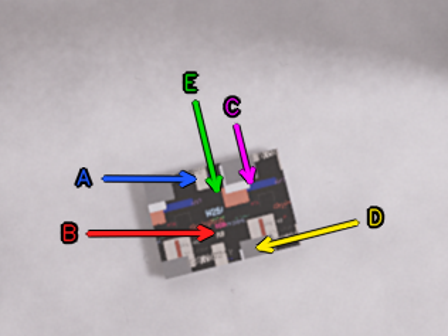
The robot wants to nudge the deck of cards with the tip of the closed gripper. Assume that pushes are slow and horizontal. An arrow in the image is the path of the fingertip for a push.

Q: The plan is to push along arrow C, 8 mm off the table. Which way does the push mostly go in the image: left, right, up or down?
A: down

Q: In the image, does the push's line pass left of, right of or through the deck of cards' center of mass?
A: Right of it

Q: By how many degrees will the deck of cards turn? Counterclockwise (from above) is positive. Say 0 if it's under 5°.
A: -14
